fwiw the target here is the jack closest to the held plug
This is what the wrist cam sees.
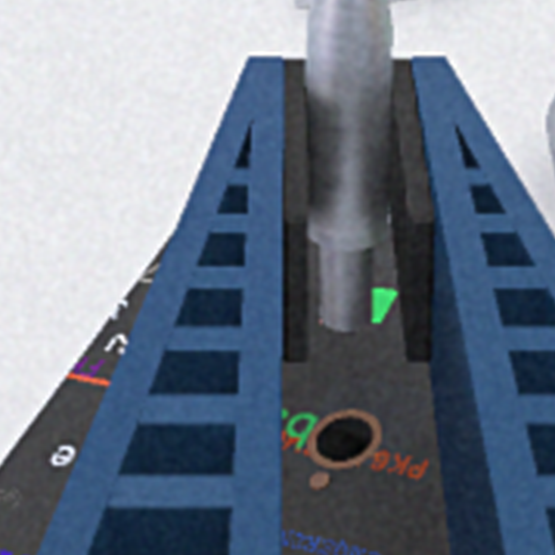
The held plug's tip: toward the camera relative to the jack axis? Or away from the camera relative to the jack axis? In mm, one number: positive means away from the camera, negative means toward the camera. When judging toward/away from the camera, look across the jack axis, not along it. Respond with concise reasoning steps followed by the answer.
Tip at [346, 323], jack at [344, 439]
Gap along the axis ≈ 11.4 mm
Pushed straight in, it lands at [370, 405]
Its miss has a component of 24.4 px away from the camera
Scale that way ≈ 6.95 px/mm
Offset = 24.4 / 6.95 = 3.5 mm
So: 3.5
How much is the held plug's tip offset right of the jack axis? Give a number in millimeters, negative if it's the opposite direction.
3.6
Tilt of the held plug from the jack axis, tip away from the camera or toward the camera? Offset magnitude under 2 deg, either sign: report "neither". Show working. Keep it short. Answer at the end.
If it were straight, the held plug would be seen about 50° from end-on
It's seen about 57° from end-on
Its upper end leans 57 - 50 = 7° away from the camera, so its tip points toward the camera
So: Toward
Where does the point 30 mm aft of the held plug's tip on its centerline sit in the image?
[349, 56]
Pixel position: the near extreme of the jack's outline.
[350, 460]
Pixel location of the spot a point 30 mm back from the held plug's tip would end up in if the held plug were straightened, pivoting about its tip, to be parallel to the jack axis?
[278, 85]
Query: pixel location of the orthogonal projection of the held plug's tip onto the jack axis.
[319, 356]
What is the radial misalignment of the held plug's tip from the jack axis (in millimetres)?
5.0 mm
